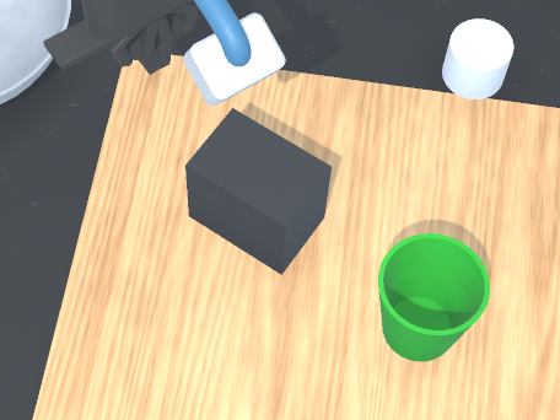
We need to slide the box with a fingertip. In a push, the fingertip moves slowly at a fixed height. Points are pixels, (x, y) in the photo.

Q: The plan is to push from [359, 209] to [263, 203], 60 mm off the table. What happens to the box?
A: It slides, and turns clockwise by about 25° (seen from above).
